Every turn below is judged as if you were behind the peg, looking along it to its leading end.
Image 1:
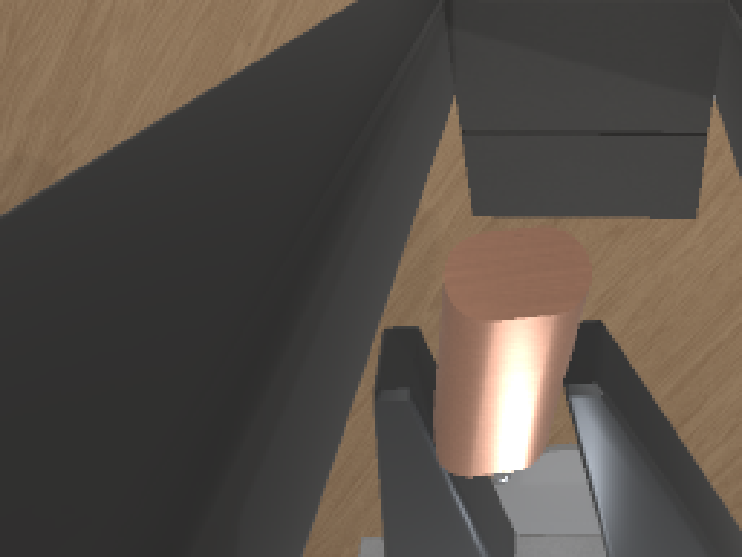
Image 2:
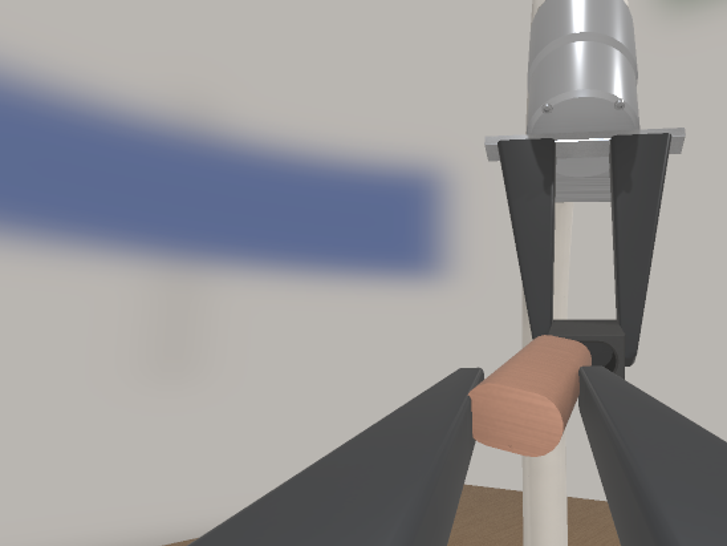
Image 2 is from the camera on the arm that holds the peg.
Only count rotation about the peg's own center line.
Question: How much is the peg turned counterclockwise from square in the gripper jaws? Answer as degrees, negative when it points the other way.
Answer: -11

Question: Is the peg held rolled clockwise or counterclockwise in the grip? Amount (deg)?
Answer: 11° clockwise

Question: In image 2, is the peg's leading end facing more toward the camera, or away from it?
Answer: away
